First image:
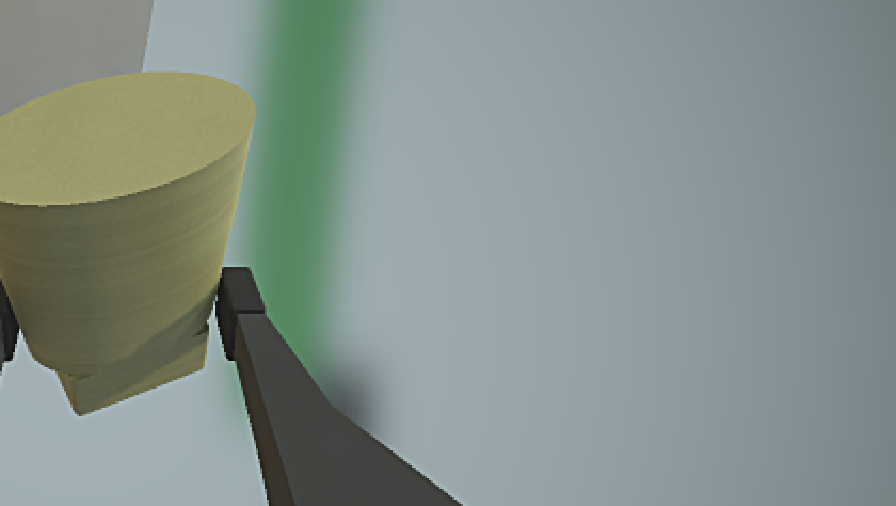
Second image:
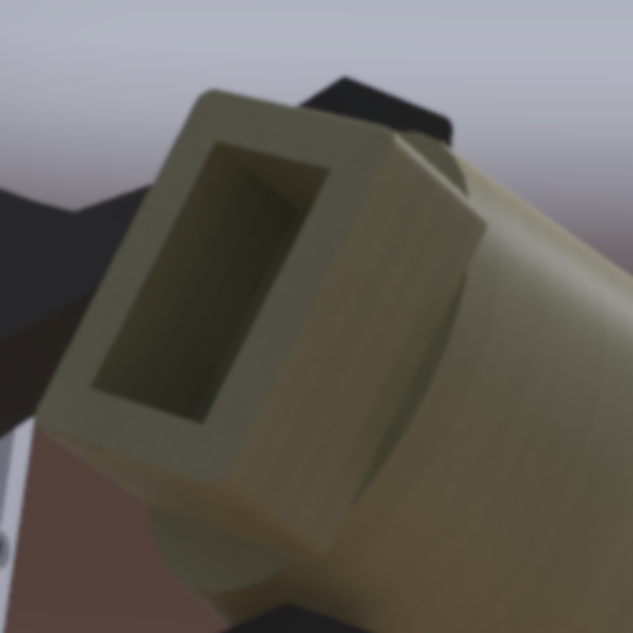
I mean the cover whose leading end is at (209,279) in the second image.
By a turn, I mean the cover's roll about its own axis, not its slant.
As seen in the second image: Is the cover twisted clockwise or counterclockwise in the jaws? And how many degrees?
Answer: clockwise, 23°

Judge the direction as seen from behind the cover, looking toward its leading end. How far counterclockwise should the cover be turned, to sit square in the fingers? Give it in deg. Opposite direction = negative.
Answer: -23

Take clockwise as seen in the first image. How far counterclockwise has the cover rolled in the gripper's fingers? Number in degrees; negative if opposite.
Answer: 23
